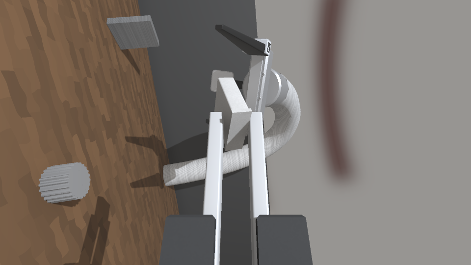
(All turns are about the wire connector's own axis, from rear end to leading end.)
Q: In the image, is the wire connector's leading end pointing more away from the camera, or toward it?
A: away

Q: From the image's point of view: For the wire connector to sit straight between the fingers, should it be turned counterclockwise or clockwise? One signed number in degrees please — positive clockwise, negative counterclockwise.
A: -9
